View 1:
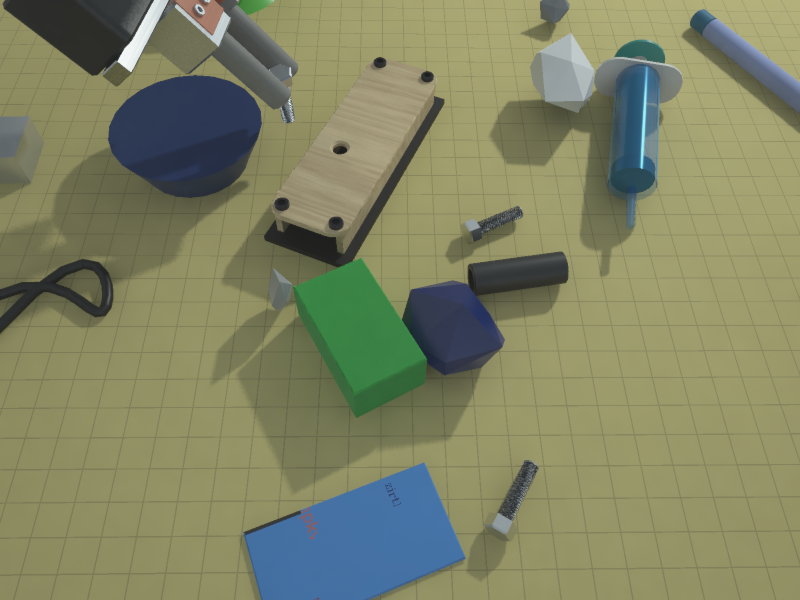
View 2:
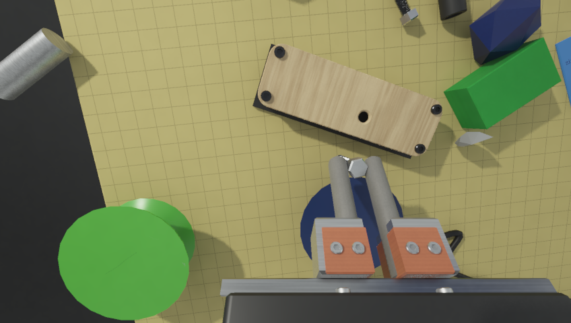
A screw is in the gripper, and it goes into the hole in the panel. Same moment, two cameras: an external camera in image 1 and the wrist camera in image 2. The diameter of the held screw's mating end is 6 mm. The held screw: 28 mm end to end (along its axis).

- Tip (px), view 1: (288, 119)
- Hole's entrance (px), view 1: (339, 147)
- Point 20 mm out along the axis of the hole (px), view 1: (337, 112)
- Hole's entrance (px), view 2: (364, 117)
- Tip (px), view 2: (339, 159)
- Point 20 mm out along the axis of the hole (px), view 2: (378, 116)
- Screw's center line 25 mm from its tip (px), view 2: (356, 167)
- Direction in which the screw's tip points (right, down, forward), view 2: [-0.13, -0.17, 0.98]
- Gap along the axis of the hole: 1 mm
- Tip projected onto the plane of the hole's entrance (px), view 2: (339, 159)
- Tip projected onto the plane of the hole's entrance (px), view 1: (288, 120)
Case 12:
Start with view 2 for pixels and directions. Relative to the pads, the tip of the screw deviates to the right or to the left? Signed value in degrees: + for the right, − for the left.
-7
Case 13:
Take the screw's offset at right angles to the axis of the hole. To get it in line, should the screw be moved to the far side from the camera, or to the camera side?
To the far side from the camera, 8 mm.
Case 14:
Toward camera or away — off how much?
8 mm toward the camera.
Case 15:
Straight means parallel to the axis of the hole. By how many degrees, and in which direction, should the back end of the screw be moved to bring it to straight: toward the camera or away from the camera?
4°, toward the camera
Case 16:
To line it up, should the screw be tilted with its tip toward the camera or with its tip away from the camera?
Tilt it 4° with its tip away from the camera.
